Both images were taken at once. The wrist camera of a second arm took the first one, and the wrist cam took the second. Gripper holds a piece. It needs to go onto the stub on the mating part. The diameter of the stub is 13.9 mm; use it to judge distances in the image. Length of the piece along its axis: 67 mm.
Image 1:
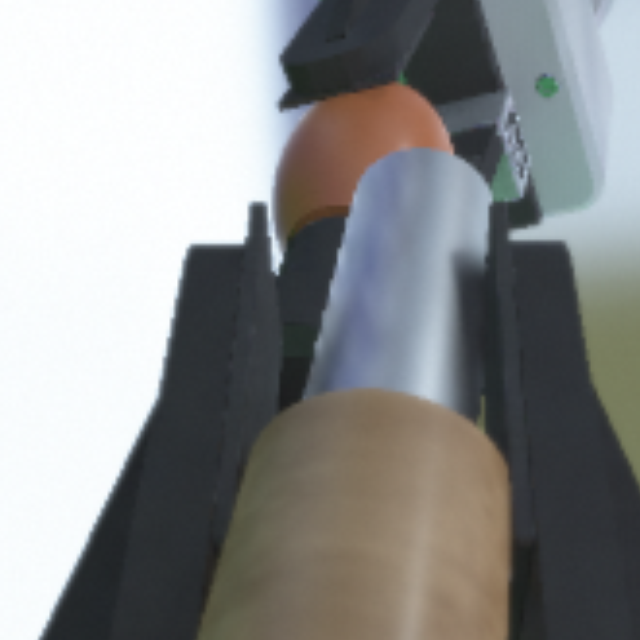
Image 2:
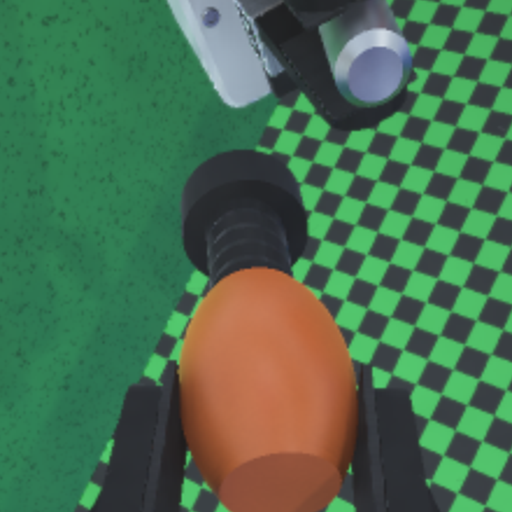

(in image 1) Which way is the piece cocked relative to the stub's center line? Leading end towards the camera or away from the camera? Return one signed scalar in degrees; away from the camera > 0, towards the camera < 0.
1

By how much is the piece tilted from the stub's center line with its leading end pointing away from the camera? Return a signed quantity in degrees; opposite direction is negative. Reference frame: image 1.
1

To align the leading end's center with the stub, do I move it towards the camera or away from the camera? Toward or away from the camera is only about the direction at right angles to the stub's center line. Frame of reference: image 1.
towards

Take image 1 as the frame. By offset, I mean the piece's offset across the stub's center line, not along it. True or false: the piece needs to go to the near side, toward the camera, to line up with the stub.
True

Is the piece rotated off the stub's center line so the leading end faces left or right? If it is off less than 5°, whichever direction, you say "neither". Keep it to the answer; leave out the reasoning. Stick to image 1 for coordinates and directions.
neither

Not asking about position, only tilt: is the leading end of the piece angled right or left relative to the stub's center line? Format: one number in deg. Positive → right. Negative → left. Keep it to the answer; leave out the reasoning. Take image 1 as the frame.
-1
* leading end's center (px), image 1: [307, 403]
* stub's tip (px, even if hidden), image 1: [425, 199]
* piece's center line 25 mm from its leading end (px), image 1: [340, 279]
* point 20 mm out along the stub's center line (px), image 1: [439, 107]
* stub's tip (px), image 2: [375, 75]
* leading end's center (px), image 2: [241, 204]
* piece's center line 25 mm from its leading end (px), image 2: [252, 287]
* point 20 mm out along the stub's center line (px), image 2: [398, 136]
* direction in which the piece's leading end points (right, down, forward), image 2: [-0.11, -0.76, 0.64]
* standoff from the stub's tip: 3.1 mm
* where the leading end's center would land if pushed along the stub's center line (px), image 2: [240, 195]
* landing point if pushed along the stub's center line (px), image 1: [303, 420]

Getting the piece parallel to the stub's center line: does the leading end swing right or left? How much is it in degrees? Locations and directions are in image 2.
1° right
